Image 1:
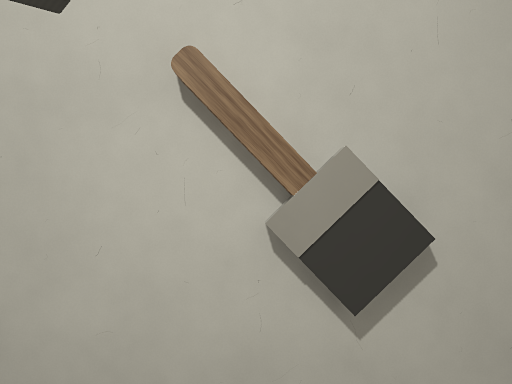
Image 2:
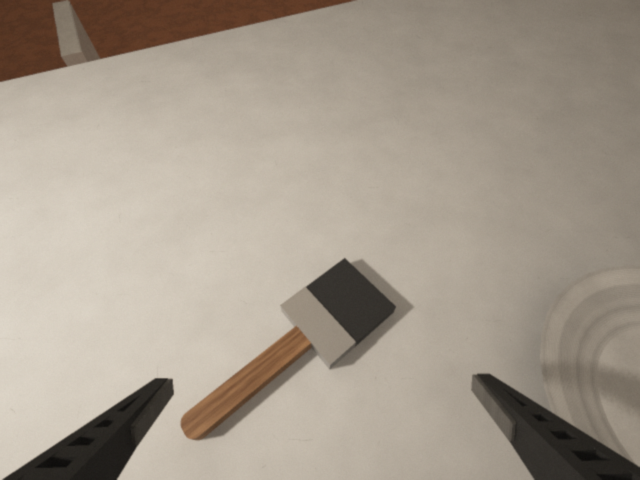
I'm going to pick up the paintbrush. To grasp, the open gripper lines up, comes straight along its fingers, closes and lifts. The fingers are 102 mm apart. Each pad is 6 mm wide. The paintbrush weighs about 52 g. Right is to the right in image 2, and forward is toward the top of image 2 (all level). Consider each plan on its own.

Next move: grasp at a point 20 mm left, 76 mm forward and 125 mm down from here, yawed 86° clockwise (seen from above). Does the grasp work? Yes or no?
No

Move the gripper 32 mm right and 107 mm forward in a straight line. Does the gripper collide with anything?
No

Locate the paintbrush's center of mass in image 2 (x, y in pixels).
(310, 331)
